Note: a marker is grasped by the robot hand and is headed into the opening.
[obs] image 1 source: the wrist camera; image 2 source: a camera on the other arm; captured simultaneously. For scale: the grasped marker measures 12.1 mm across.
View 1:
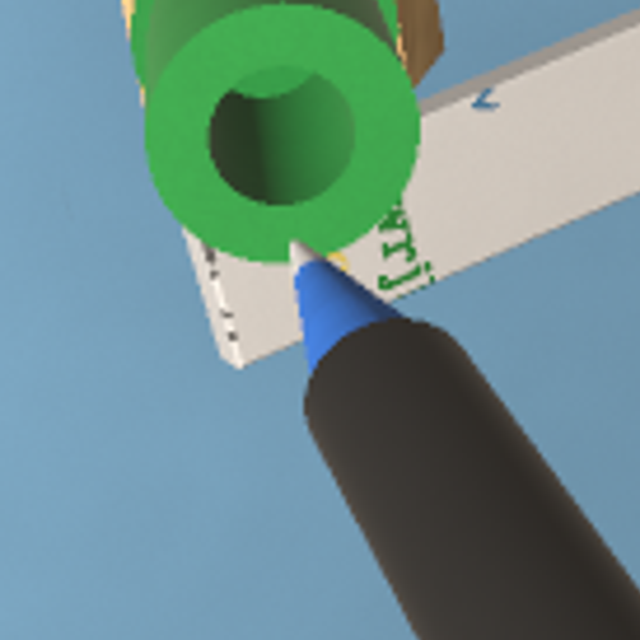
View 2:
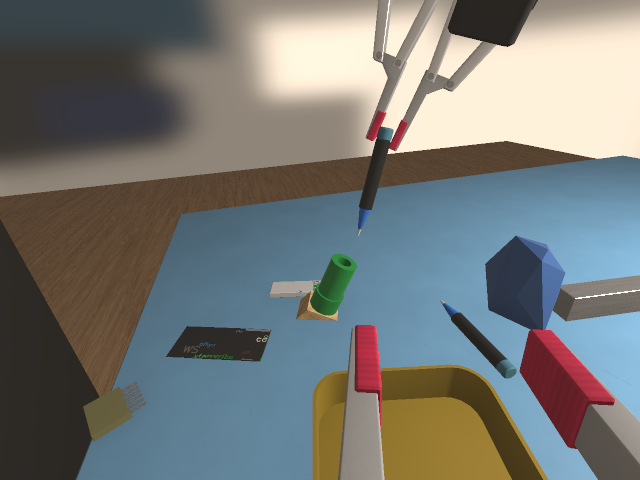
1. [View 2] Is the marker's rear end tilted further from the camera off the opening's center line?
Yes
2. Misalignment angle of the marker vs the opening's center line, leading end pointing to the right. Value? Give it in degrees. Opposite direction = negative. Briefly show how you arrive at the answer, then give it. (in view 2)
Leading end at (357, 235)
50 mm back along its center line: (371, 183)
If it were straight, that would be at (381, 187)
The difference has a component of 10.3 px to the left
At about 1.17 px/mm, that's 10.3 / 1.17 = 8.8 mm
Its rear end leans asin(8.8 / 50) = 10° that way, so its leading end points to the right
So: +10
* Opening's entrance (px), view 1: (281, 136)
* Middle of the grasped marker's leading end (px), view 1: (296, 246)
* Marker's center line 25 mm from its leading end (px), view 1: (379, 381)
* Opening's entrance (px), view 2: (344, 261)
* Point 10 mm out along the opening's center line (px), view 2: (348, 253)
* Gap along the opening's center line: 31.5 mm
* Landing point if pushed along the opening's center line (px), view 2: (344, 262)
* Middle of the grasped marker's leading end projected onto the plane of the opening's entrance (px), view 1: (276, 132)
